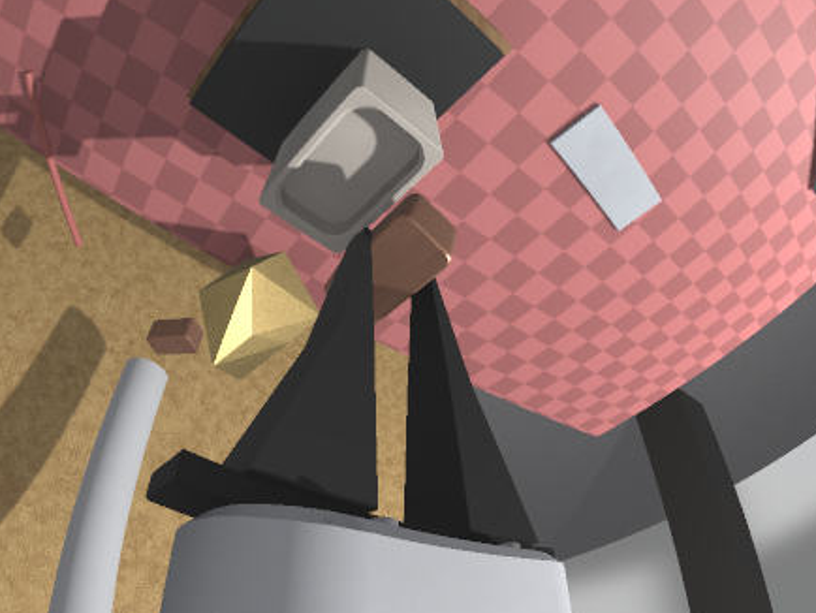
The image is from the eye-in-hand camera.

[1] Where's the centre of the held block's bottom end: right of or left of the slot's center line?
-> right
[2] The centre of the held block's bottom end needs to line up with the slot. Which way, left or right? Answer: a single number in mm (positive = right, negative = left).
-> -19.2
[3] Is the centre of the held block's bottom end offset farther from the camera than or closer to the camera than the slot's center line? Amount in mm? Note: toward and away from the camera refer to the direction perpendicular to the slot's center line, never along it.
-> farther, 22.1 mm
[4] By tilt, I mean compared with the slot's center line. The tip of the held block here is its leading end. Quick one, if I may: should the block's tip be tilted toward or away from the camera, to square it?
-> Toward
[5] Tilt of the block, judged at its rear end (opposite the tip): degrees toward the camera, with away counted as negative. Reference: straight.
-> 11°
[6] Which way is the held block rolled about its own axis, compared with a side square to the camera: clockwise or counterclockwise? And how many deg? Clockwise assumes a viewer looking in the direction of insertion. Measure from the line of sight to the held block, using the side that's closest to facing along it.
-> clockwise, 20 deg
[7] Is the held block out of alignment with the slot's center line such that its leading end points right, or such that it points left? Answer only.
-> right
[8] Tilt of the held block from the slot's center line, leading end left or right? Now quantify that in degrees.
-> right, 14 deg
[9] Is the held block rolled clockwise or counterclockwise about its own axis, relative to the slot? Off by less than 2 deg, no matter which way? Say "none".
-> none
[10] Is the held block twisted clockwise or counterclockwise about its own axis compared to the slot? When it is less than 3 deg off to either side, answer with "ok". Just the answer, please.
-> ok
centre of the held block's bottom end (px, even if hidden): x=397, y=248
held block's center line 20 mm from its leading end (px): x=383, y=276
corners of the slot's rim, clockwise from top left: x=360, y=100, x=429, y=156, x=336, y=244, x=270, y=201
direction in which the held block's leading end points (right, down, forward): [0.23, -0.42, 0.88]
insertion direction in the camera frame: [0.00, -0.61, 0.79]
